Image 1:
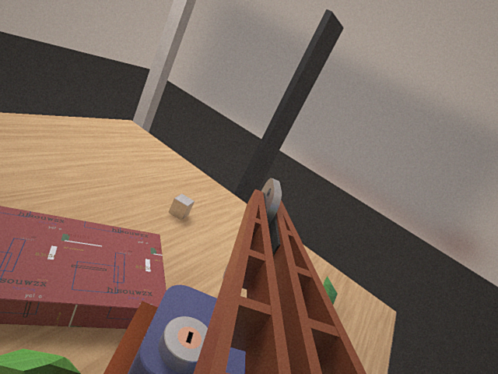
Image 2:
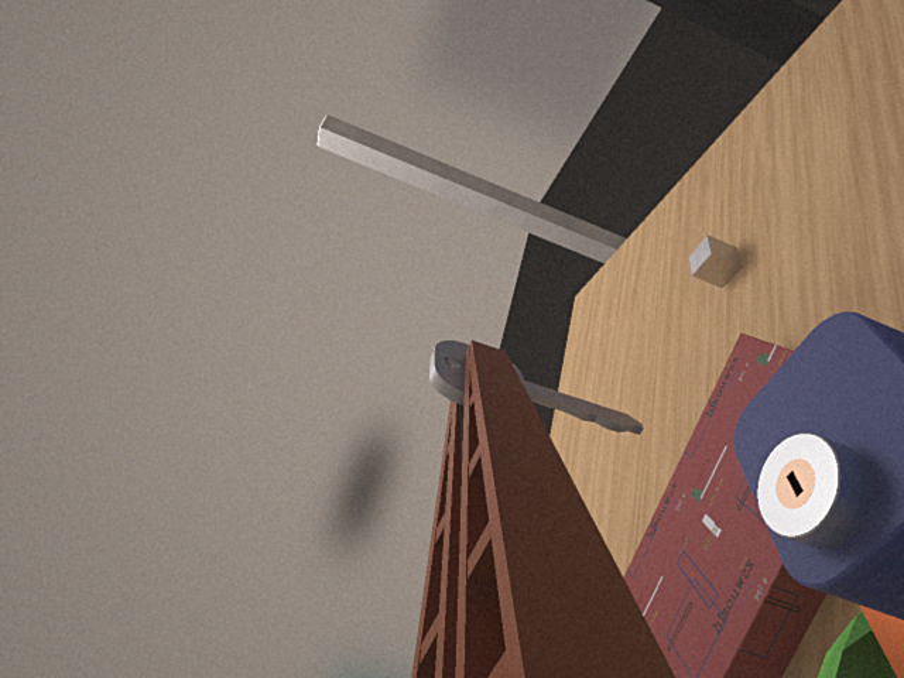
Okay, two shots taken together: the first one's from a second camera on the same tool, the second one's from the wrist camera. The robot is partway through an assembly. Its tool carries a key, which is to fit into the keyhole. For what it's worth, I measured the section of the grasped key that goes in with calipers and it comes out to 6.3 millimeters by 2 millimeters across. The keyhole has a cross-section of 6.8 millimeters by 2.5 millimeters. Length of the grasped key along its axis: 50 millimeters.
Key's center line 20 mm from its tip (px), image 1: x=243, y=244
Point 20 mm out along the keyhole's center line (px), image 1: x=205, y=308
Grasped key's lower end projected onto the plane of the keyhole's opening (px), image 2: x=800, y=489
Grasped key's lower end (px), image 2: x=640, y=429
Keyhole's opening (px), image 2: x=794, y=483

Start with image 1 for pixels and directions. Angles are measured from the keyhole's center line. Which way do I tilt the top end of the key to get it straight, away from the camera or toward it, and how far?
Away from the camera, 4 degrees

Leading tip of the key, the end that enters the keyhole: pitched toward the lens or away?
Away
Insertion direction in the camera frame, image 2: [0.93, 0.35, 0.12]
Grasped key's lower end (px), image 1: x=225, y=277
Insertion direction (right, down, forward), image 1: [-0.43, 0.83, 0.34]

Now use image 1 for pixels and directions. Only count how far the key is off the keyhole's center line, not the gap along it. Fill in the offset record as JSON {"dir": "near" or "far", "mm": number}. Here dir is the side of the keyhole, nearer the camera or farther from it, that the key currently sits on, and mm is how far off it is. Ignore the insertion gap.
{"dir": "near", "mm": 2.2}

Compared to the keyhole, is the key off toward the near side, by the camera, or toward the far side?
Toward the near side, 2.2 mm.
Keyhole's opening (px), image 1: x=189, y=337
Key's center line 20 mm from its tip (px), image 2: x=560, y=403

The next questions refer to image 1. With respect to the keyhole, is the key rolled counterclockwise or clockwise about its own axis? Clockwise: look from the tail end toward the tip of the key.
Counterclockwise

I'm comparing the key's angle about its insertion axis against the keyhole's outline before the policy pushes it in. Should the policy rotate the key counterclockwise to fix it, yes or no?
No.
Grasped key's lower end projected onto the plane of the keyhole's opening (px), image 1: x=189, y=341

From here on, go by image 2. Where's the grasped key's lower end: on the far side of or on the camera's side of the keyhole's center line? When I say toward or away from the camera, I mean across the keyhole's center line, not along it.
Camera's side

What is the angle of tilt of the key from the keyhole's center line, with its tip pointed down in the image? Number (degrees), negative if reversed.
-2

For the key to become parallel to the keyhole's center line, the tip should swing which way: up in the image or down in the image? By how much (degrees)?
2° down
